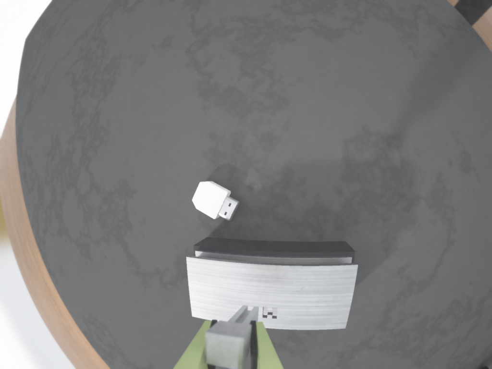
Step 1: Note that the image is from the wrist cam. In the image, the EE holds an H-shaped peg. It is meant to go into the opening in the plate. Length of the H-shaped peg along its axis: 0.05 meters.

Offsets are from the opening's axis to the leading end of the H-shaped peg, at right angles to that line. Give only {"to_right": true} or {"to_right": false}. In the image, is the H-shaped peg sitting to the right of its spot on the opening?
{"to_right": false}
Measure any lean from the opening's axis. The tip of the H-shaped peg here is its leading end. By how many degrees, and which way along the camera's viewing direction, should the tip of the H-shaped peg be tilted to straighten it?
20° toward the camera
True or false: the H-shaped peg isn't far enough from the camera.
True
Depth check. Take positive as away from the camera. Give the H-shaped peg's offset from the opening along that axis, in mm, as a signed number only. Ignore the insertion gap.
-7.5
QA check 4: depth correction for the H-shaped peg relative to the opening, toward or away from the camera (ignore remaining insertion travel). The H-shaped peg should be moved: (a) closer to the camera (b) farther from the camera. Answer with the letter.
b
